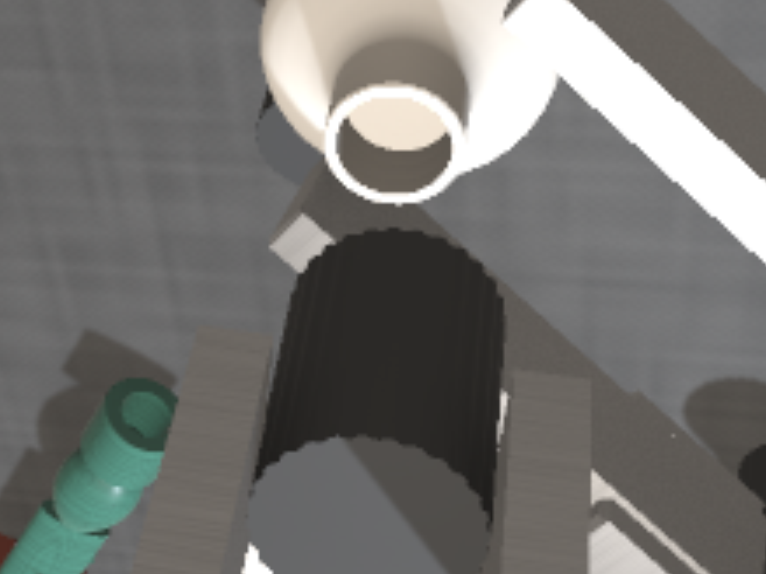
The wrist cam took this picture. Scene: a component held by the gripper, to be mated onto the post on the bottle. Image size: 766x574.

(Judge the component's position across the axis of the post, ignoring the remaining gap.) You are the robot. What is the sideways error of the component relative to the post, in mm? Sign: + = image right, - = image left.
+3 mm
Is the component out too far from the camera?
Yes
